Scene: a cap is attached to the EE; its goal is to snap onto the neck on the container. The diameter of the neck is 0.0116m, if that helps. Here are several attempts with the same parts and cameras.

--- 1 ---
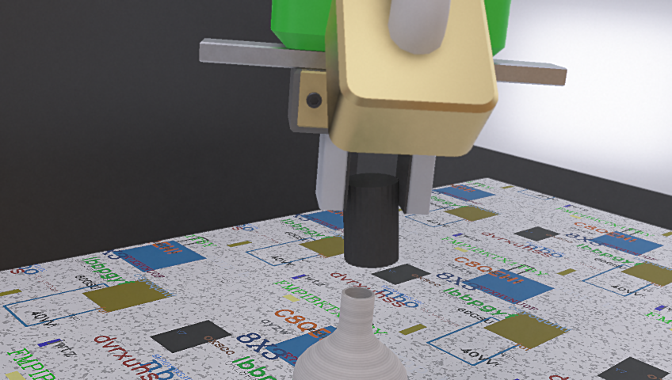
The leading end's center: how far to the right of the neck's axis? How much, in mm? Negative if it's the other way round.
3
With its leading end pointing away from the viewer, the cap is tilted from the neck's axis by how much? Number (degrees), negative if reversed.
1
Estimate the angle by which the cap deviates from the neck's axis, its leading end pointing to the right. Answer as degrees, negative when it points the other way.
6

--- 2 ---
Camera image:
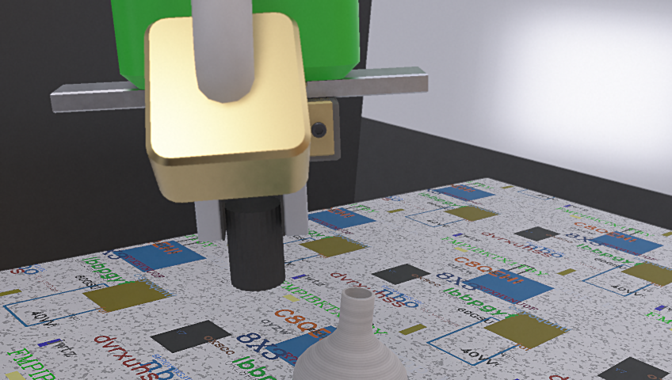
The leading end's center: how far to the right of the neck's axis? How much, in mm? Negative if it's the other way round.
-35
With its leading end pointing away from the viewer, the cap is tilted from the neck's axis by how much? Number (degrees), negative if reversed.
3
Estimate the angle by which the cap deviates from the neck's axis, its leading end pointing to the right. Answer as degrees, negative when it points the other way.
7

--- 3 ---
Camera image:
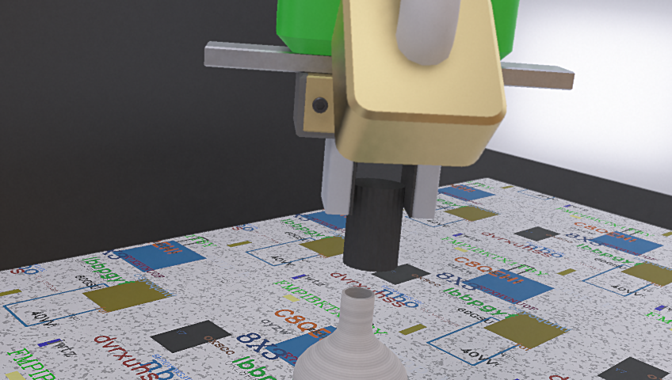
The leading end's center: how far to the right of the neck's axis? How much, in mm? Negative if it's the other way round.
3
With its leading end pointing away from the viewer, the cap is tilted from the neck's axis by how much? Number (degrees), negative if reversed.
-4
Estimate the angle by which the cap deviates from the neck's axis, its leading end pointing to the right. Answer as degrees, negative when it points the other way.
0
